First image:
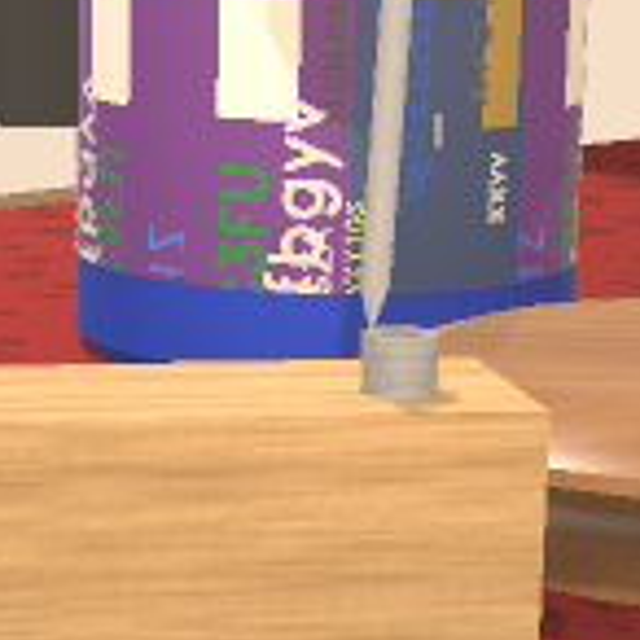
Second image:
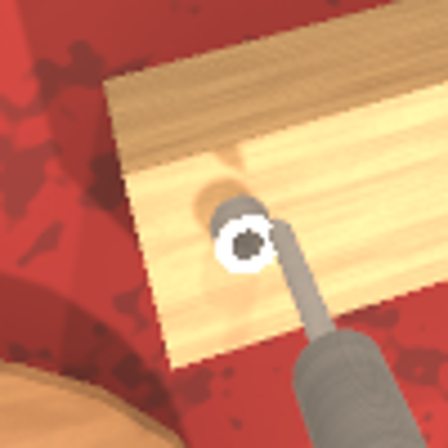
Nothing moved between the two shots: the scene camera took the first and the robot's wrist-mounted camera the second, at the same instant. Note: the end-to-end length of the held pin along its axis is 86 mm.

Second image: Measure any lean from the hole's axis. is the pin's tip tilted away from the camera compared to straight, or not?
yes

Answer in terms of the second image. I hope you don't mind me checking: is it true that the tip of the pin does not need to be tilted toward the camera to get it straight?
No

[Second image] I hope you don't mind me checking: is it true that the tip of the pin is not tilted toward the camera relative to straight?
Yes

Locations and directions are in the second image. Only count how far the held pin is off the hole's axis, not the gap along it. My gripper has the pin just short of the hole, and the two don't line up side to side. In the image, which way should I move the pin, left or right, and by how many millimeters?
Left, 3.3 mm

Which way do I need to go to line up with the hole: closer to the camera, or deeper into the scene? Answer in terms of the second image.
Deeper into the scene.

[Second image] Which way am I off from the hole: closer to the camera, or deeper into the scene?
Closer to the camera.

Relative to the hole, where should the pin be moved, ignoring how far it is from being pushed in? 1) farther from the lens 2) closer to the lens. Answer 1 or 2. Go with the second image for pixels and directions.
1
